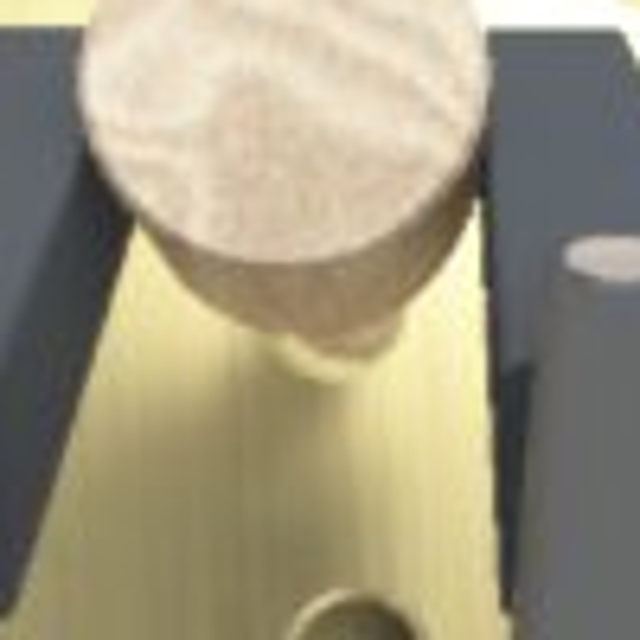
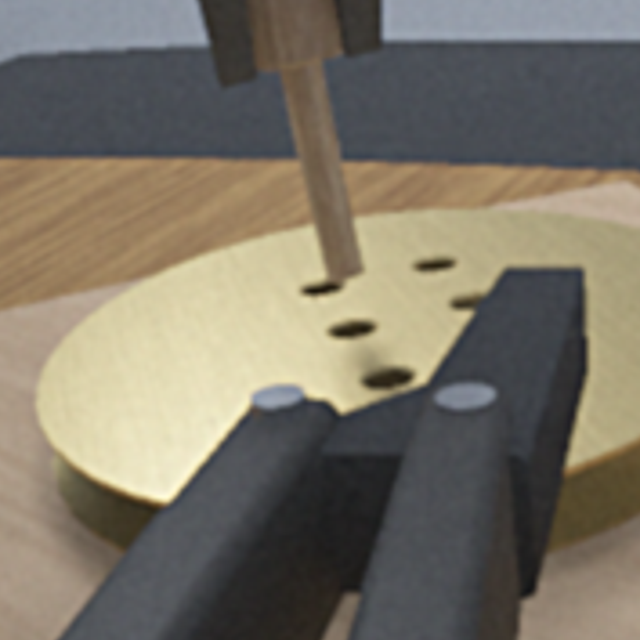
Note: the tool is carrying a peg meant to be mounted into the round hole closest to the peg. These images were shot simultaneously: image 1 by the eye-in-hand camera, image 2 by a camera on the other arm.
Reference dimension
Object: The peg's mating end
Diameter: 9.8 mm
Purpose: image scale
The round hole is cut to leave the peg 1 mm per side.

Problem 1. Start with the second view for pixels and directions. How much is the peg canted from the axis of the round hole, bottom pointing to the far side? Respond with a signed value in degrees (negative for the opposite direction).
-4
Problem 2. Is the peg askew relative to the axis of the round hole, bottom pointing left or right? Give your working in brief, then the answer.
Bottom at (345, 274)
50 mm back along its center line: (302, 75)
If it were straight, that would be at (322, 73)
The difference has a component of 19.7 px left
At about 4.25 px/mm, that's 19.7 / 4.25 = 4.6 mm
Its back end leans asin(4.6 / 50) = 5° that way, so its bottom points right
Answer: right
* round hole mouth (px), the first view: (332, 304)
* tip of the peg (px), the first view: (341, 302)
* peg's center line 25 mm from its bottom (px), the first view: (328, 251)
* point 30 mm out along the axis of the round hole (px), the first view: (349, 274)
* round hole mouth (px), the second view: (352, 328)
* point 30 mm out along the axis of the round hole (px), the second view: (337, 214)
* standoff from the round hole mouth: 14.6 mm
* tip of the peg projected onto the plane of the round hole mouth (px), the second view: (353, 329)
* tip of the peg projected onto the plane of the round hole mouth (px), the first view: (333, 315)
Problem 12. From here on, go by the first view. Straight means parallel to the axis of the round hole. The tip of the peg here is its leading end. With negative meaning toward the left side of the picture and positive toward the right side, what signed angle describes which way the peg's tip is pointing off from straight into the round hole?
+5°
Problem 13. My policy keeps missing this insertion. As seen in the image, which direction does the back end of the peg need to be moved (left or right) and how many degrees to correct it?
Right, 5 degrees
